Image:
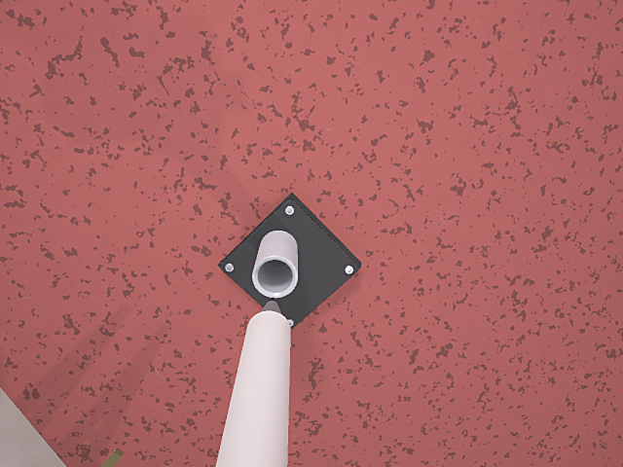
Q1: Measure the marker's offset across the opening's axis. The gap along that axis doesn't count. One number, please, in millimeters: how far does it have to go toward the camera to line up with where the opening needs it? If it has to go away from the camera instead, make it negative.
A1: +4.3 mm
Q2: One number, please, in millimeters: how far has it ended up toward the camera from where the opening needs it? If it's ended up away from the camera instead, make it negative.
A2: -4.3 mm
